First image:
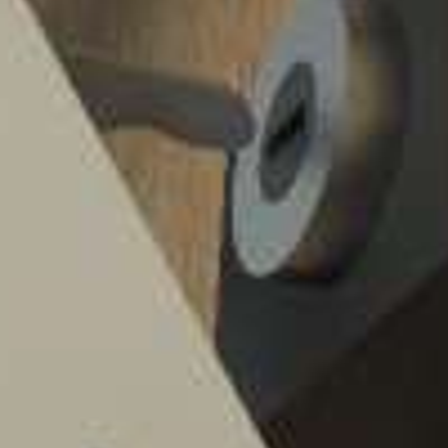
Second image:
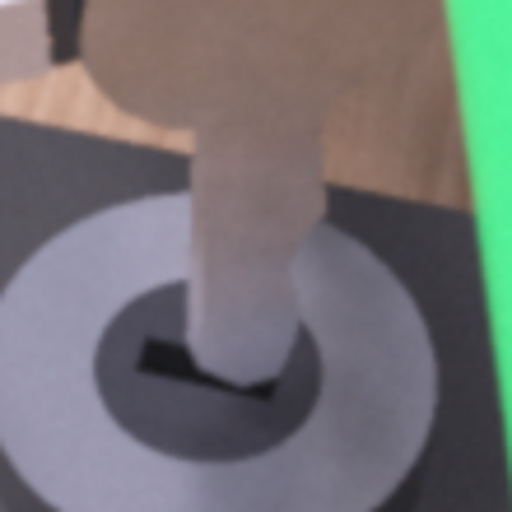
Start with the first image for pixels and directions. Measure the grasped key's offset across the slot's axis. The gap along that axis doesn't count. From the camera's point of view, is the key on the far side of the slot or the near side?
The far side
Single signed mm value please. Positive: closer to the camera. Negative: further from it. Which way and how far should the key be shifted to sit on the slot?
2.9
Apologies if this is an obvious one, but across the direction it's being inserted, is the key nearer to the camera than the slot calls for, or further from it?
further
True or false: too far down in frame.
True
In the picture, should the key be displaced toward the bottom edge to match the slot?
No
